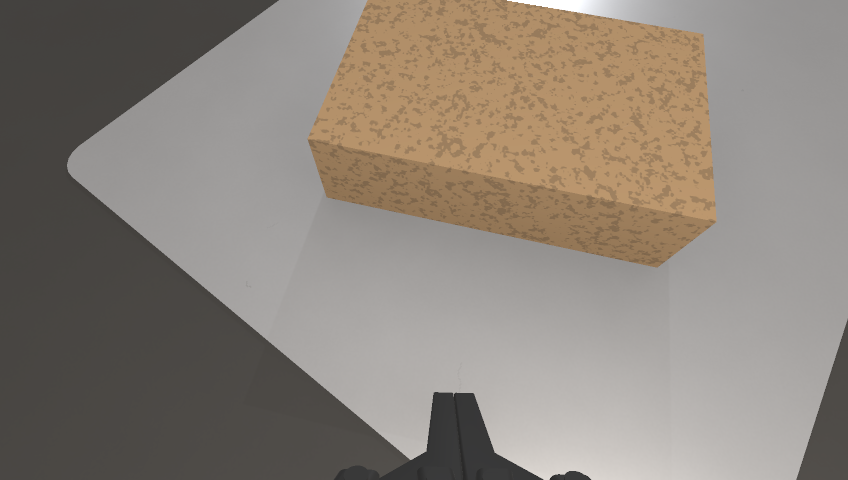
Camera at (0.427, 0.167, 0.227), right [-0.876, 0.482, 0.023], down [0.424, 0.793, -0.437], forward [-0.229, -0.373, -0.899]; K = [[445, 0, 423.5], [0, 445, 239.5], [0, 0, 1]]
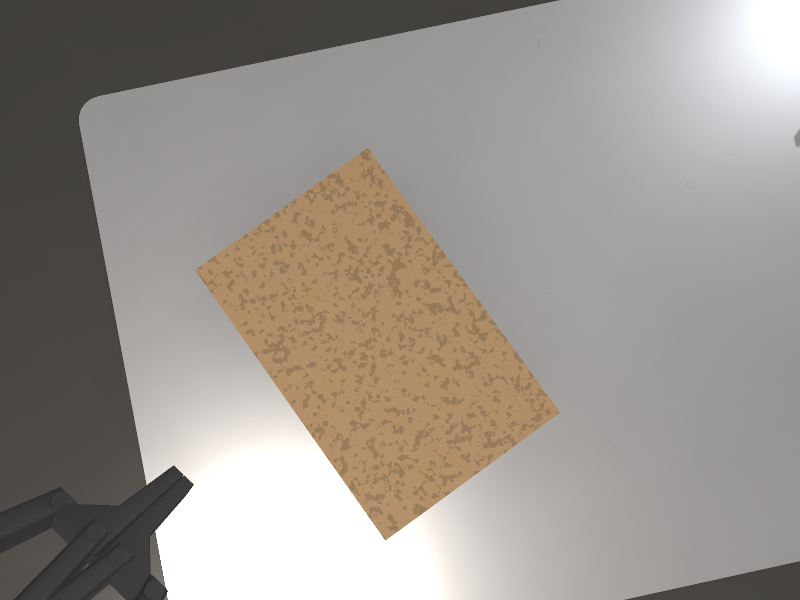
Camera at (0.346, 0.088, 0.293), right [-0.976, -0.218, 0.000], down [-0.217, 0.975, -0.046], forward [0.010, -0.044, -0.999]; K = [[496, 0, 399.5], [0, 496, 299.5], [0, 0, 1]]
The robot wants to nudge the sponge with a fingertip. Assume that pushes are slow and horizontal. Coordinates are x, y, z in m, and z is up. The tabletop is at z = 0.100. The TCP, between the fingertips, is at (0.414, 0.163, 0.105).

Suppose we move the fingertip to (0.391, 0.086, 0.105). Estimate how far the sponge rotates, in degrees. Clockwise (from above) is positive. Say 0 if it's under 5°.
17

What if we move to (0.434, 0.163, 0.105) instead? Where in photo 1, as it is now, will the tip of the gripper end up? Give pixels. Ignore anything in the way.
(382, 455)
